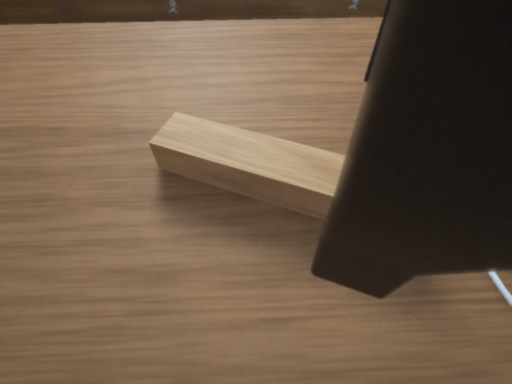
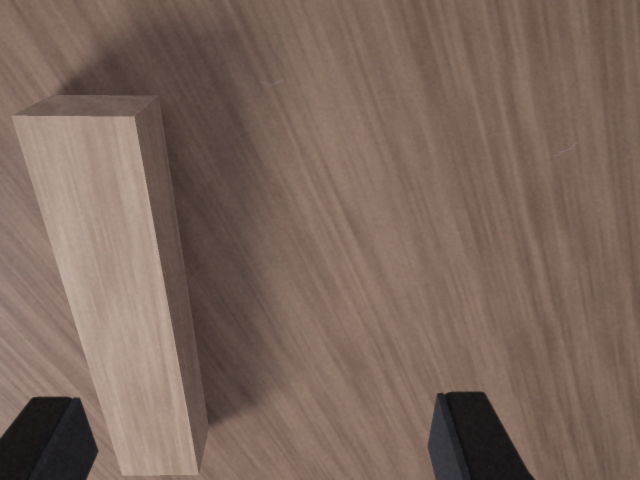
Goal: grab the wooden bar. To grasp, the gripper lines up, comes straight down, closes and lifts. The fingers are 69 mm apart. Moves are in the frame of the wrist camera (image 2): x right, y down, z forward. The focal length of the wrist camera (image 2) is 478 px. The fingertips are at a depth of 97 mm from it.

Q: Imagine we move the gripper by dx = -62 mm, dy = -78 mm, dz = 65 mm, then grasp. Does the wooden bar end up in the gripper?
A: Yes.
